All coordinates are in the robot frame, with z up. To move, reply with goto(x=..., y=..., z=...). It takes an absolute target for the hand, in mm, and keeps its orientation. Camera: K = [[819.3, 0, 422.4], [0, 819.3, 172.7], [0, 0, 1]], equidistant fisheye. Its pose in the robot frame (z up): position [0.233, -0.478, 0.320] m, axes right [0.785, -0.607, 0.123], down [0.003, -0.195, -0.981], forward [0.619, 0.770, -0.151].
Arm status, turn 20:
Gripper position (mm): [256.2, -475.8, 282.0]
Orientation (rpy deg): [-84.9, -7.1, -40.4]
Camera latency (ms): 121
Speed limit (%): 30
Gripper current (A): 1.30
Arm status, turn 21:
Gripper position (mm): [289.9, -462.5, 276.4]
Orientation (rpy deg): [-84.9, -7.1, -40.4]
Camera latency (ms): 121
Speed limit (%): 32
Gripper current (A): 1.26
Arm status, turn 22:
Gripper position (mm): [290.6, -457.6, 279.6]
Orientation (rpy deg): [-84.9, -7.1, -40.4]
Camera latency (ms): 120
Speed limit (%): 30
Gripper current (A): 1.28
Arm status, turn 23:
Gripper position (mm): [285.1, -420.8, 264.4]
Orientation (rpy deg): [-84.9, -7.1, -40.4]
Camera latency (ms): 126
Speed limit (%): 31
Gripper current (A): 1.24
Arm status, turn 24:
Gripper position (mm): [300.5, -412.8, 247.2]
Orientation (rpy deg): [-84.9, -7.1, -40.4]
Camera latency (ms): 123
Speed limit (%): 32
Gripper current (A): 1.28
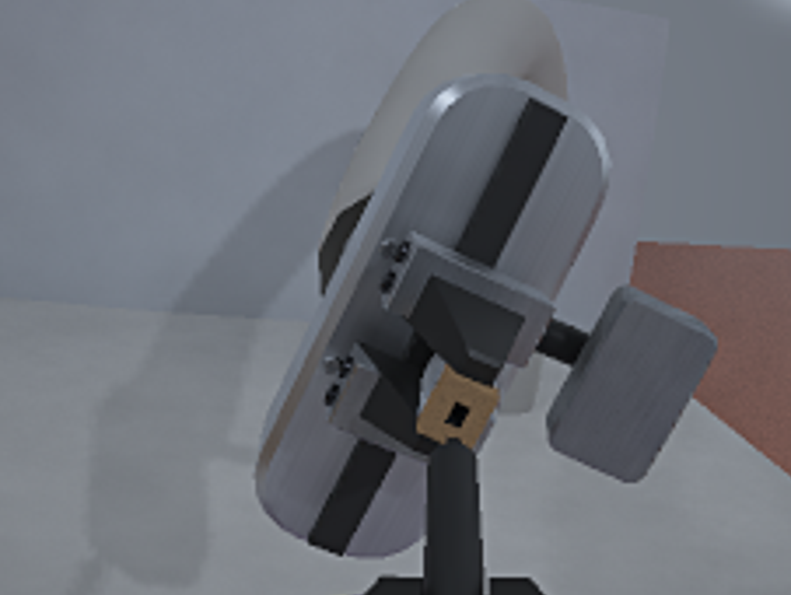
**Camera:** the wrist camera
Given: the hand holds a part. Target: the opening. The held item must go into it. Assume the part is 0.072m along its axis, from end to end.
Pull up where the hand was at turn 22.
[290.6, -457.6, 279.6]
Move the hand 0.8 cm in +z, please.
goto(x=300.5, y=-412.8, z=255.2)
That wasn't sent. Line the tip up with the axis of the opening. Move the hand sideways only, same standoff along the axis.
goto(x=301.3, y=-413.0, z=250.2)
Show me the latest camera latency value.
123 ms
